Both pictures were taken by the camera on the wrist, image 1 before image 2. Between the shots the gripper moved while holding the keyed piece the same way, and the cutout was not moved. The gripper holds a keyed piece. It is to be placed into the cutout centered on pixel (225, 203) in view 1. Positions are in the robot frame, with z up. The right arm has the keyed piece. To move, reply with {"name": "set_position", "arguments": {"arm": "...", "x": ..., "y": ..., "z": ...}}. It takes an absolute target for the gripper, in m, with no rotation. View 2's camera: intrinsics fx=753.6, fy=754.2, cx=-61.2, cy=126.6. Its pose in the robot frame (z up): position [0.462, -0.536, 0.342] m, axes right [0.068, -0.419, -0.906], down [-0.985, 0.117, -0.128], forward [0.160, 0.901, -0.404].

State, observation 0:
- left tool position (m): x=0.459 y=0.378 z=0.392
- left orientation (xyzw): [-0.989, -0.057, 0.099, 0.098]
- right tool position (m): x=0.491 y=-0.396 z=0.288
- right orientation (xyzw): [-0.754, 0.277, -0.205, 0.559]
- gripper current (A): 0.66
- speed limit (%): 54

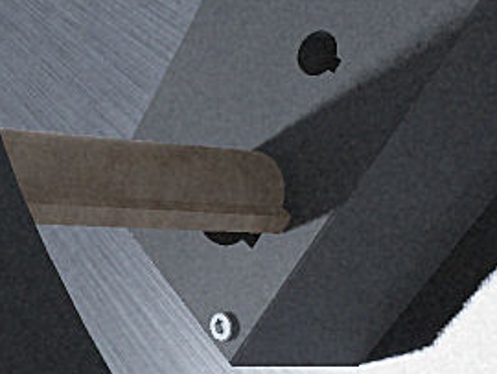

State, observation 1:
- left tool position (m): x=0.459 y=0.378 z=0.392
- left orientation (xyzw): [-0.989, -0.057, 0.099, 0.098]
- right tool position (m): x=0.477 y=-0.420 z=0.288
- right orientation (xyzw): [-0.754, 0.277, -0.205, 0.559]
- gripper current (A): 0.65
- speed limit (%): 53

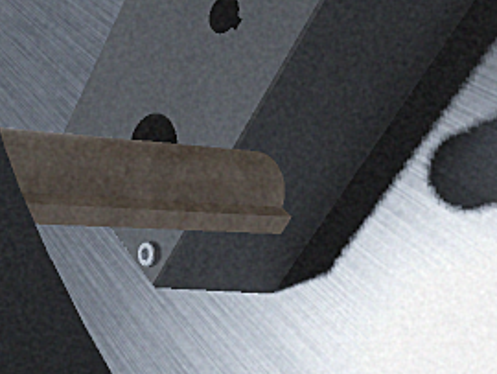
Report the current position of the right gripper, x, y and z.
x=0.477 y=-0.420 z=0.288
